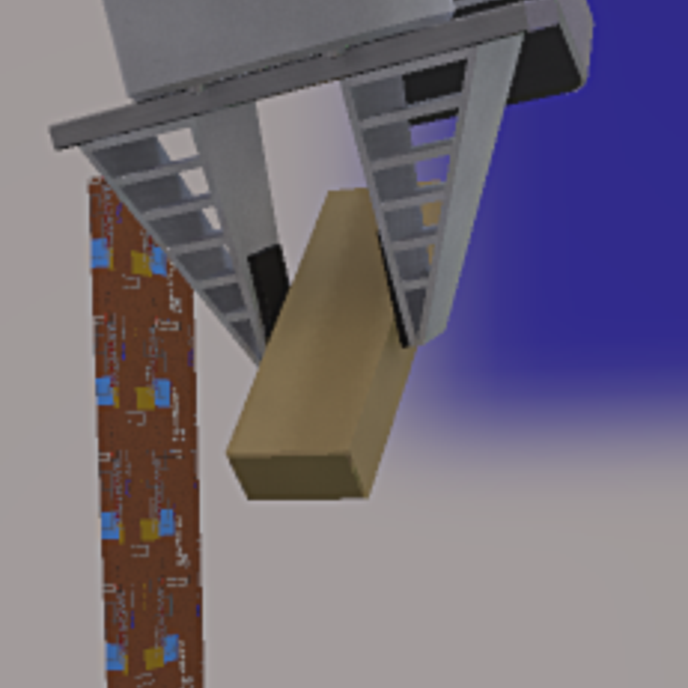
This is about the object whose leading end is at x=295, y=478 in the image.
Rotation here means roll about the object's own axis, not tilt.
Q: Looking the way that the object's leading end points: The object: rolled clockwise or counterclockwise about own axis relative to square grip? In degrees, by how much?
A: Counterclockwise, 6°
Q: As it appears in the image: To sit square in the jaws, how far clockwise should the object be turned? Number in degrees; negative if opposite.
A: -6
